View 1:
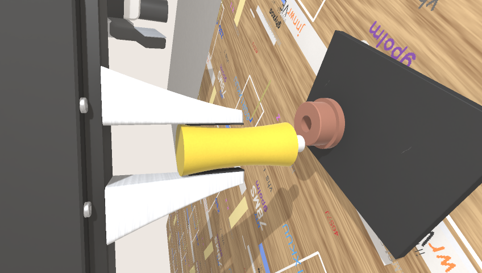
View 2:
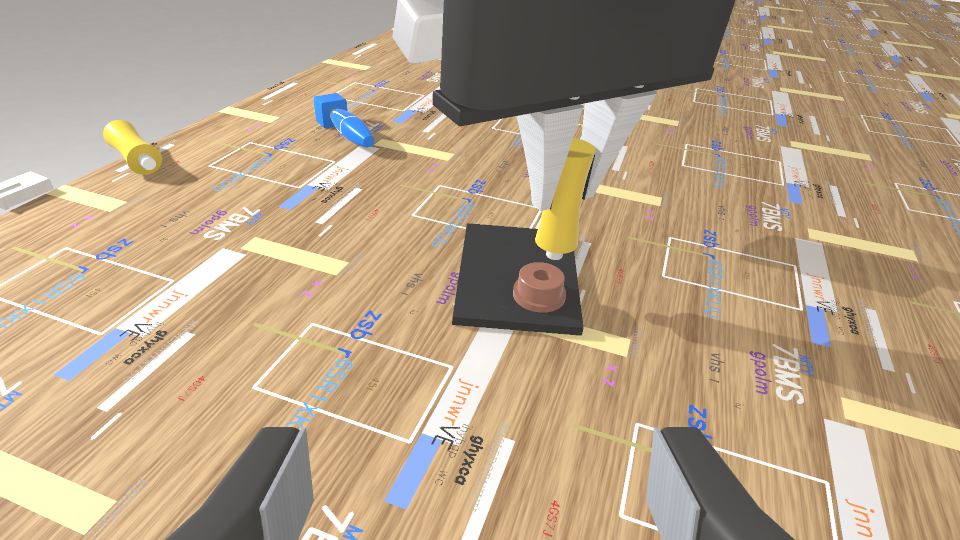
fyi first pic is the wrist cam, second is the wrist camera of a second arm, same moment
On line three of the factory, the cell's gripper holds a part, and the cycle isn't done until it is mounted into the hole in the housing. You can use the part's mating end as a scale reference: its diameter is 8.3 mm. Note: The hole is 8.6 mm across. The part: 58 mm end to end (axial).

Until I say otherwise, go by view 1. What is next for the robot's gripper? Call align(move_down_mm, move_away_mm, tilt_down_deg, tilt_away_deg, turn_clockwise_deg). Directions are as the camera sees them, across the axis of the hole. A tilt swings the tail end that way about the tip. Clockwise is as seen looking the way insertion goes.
align(-9.8, 3.3, 0, 0, 0)
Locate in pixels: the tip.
(300, 143)
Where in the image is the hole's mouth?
(306, 123)
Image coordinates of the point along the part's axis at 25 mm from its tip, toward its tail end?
(253, 146)
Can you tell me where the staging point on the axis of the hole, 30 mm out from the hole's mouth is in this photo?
(252, 124)
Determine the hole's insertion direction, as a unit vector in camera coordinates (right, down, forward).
[0.92, -0.03, 0.40]
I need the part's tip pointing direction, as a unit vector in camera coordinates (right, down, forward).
[0.92, -0.03, 0.40]
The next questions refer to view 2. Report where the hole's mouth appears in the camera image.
(542, 275)
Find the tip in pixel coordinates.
(554, 255)
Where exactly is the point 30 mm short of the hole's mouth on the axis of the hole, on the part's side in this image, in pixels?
(549, 223)
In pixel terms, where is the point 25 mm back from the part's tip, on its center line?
(561, 212)
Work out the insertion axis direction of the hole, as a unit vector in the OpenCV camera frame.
[-0.06, 0.80, 0.59]
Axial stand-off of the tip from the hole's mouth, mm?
6.4 mm
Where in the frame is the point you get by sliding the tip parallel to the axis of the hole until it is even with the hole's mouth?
(552, 265)
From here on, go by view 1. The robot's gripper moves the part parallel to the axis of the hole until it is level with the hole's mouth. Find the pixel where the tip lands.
(310, 143)
